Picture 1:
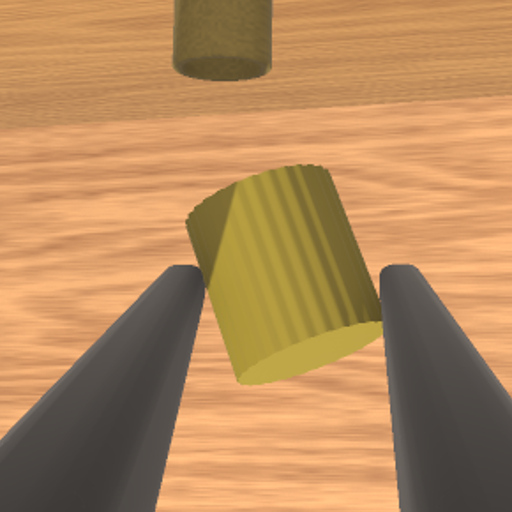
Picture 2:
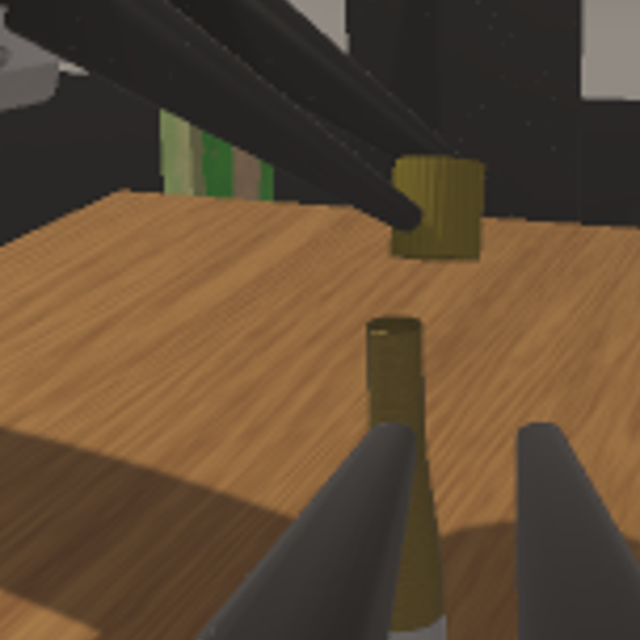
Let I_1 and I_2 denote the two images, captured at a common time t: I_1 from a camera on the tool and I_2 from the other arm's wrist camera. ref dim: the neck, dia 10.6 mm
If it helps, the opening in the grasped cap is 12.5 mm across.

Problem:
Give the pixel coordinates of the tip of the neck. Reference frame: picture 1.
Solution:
[222, 69]
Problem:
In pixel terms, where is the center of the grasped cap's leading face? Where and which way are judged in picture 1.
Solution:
[258, 199]
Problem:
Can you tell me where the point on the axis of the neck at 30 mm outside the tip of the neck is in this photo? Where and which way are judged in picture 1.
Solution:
[216, 360]
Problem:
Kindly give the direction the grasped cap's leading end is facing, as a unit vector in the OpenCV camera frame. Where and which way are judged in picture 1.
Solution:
[-0.34, -0.85, 0.41]
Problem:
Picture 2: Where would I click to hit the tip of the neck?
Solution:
[394, 324]
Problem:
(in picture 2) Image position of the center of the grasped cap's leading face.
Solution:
[435, 258]
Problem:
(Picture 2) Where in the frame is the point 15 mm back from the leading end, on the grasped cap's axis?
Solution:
[439, 176]
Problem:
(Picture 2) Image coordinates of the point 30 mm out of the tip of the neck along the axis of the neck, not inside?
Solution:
[391, 166]
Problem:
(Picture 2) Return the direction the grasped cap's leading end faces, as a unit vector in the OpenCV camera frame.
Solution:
[-0.05, 0.99, -0.14]
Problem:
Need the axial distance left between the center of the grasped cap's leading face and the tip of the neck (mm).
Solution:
12.9 mm
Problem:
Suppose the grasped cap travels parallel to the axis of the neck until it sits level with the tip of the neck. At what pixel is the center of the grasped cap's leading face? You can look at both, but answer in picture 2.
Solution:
[435, 324]
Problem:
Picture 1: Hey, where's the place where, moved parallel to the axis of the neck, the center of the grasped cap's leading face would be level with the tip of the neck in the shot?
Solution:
[259, 84]
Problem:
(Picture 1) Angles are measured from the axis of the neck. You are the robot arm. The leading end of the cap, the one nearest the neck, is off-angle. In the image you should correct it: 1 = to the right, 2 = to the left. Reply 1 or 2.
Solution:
1
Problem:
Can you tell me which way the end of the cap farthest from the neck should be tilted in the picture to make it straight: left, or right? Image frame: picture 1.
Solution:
Left
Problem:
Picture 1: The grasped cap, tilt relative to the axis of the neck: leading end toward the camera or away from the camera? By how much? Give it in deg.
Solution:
away, 10°
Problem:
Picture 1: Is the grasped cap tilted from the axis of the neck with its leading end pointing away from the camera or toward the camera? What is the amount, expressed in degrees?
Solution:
away, 10°
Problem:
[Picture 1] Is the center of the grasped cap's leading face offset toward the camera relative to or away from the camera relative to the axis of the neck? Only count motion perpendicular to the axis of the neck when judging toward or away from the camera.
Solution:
away
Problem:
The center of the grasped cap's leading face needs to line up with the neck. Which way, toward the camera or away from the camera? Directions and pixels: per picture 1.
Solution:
toward
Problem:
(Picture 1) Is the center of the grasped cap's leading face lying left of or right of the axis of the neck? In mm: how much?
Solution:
right, 4.1 mm
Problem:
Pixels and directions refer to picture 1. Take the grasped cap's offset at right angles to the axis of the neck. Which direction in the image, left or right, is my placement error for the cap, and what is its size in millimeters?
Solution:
Right, 4.1 mm
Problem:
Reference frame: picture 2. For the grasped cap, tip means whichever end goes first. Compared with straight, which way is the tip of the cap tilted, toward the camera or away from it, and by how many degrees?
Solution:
Toward the camera, 21°
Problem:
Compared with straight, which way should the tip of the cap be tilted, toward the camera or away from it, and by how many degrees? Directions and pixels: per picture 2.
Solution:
Away from the camera, 21°
